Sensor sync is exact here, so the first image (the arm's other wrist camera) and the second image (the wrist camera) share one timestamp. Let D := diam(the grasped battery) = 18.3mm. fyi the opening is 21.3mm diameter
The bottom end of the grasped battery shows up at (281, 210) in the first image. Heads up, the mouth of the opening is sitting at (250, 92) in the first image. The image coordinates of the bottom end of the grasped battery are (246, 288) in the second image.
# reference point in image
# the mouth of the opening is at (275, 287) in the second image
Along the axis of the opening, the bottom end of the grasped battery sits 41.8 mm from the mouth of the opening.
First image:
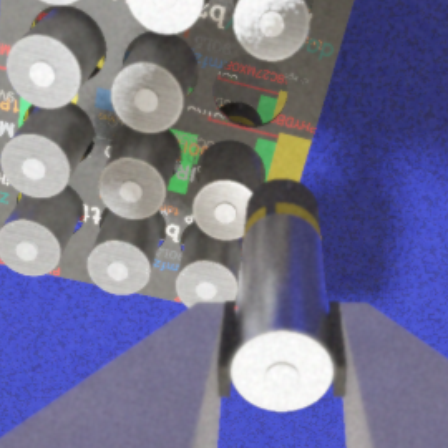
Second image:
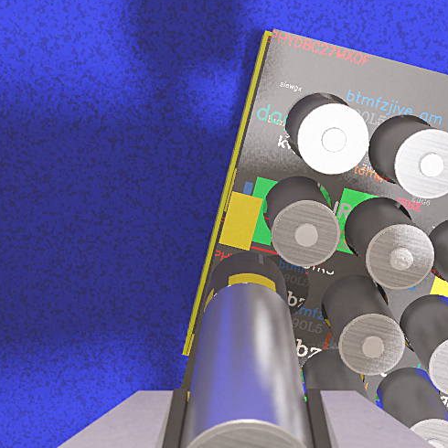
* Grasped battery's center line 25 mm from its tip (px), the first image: (282, 261)
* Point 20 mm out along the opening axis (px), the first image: (247, 116)
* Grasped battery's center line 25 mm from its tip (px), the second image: (246, 337)
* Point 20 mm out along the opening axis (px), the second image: (279, 314)
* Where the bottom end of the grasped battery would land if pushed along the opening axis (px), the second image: (246, 236)
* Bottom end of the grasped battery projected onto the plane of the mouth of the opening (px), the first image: (281, 147)
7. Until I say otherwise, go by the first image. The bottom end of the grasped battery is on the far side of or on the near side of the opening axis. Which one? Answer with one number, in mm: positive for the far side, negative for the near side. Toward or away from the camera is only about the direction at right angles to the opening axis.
16
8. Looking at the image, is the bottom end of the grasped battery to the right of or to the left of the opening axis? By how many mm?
10 mm right
